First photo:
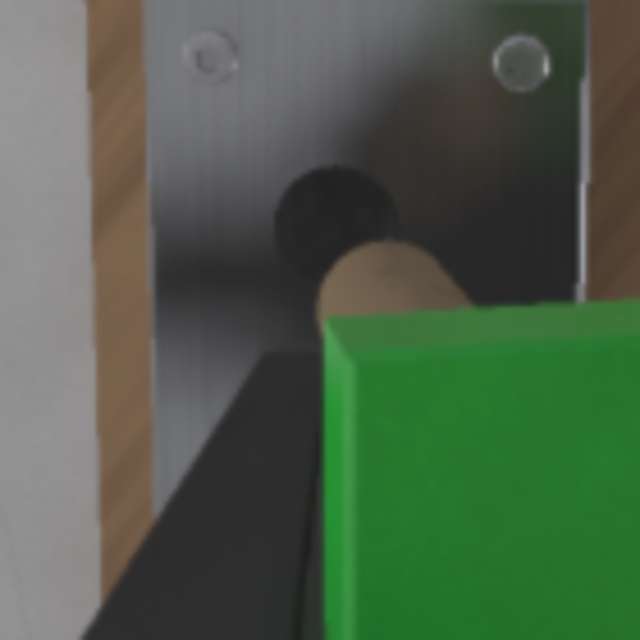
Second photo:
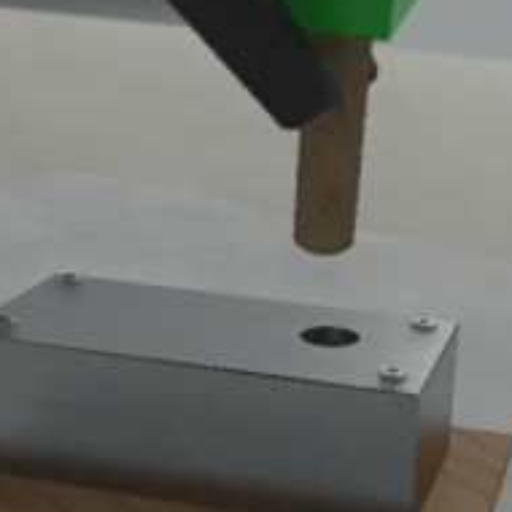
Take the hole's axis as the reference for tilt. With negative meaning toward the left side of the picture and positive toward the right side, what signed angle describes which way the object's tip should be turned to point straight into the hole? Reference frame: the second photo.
+2.0°
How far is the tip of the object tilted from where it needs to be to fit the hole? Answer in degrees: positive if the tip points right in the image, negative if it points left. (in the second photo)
-2.0°
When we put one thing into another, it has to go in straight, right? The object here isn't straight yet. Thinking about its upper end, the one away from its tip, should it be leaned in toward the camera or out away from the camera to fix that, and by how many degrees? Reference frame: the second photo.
Out away from the camera, 14.9 degrees.
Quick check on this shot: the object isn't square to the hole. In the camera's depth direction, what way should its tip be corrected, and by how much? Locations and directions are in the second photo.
Toward the camera, 14.9°
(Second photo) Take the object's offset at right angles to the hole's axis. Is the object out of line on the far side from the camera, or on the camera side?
On the camera side, 5 mm.
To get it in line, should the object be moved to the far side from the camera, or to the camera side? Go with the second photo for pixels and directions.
To the far side from the camera, 5 mm.
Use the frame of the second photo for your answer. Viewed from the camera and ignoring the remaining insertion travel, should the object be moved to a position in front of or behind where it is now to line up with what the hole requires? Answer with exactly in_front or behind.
behind
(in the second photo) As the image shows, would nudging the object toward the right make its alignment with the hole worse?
No
